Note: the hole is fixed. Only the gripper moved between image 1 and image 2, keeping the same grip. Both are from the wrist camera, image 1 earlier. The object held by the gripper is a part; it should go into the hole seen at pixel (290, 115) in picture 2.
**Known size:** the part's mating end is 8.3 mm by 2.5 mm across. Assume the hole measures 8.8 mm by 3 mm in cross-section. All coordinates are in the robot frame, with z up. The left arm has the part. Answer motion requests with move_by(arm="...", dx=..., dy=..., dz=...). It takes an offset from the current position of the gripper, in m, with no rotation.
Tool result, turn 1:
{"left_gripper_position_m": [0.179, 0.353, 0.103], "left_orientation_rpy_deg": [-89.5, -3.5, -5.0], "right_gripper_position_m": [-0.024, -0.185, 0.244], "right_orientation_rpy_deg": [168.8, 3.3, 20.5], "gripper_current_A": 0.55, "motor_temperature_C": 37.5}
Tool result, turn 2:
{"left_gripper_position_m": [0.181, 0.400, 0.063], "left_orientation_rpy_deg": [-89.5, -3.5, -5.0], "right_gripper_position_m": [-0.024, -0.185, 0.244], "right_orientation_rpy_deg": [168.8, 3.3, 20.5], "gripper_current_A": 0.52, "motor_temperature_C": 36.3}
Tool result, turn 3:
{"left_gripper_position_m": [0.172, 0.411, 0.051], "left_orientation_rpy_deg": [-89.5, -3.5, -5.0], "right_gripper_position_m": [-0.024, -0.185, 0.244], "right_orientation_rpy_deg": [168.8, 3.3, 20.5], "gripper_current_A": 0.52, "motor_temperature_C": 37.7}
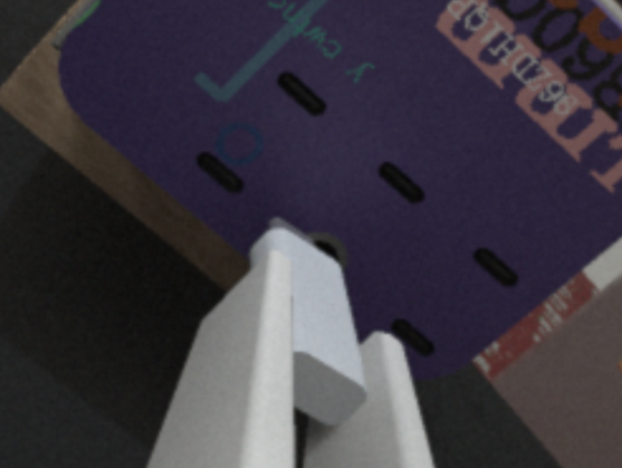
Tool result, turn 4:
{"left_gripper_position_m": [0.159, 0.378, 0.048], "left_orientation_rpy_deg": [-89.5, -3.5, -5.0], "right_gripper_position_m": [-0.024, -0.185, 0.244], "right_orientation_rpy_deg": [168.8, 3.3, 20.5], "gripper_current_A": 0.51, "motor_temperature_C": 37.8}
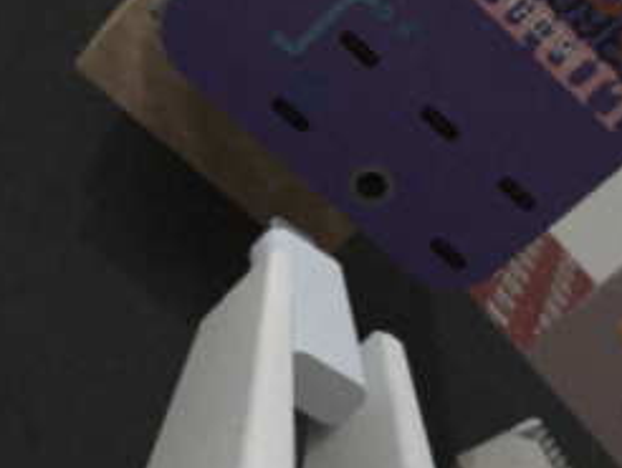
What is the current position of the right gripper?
[-0.024, -0.185, 0.244]
